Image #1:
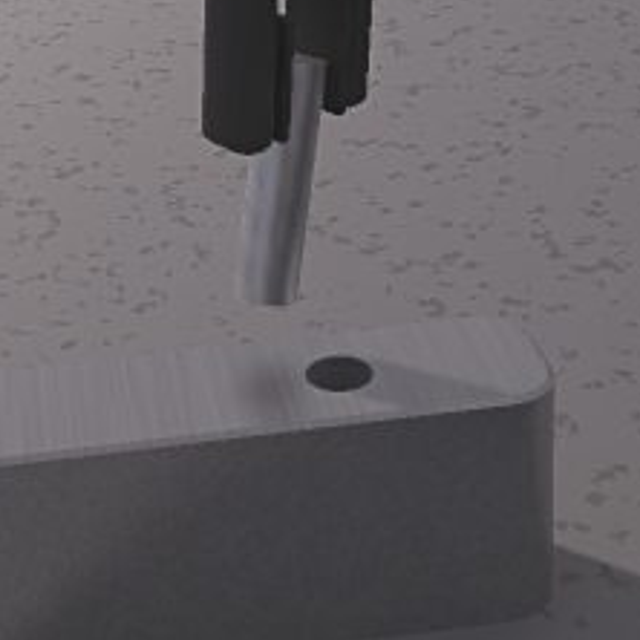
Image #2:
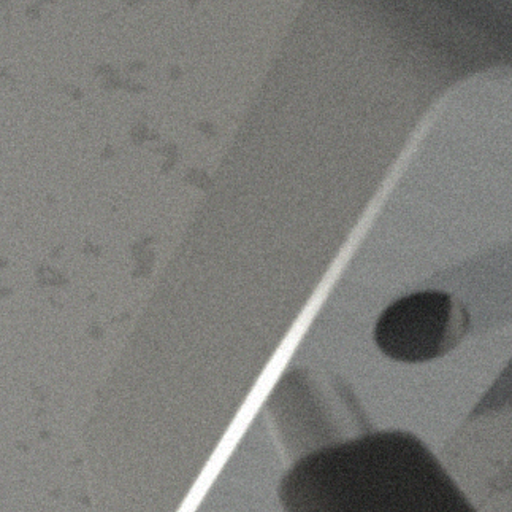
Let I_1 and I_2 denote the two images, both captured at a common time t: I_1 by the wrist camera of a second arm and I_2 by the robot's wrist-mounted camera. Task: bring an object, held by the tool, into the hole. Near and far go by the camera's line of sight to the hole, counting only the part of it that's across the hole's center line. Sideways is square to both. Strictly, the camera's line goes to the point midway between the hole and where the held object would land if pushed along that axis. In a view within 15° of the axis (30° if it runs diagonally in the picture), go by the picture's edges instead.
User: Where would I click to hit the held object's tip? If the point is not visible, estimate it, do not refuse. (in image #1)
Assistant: (265, 296)
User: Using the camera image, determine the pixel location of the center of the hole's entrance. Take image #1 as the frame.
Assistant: (339, 373)
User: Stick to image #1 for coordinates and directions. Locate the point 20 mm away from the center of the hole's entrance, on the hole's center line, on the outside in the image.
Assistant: (334, 234)
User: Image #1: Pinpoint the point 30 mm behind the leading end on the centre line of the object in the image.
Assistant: (292, 77)
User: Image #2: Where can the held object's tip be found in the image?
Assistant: (311, 407)
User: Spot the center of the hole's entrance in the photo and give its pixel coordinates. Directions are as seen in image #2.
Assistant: (421, 327)
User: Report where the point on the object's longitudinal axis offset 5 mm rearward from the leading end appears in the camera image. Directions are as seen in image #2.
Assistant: (324, 434)
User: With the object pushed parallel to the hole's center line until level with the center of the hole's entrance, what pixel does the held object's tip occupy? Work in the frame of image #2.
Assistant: (289, 360)
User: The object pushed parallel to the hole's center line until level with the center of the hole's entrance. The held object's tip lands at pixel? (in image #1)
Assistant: (267, 341)
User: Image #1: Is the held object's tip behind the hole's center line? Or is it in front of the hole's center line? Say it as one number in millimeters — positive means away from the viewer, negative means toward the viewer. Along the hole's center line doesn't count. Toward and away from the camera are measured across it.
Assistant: +9
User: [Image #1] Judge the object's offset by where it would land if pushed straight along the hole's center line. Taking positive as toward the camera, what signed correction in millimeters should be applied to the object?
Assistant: +9 mm
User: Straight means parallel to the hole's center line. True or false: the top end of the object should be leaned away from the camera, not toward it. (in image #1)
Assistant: False
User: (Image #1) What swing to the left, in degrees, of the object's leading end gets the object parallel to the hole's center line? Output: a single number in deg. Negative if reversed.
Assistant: -9
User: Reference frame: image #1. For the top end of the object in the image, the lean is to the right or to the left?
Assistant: right
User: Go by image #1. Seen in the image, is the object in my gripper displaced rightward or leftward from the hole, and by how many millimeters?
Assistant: Leftward, 9 mm
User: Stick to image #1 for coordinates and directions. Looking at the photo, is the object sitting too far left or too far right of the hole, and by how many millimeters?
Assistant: Too far left, 9 mm
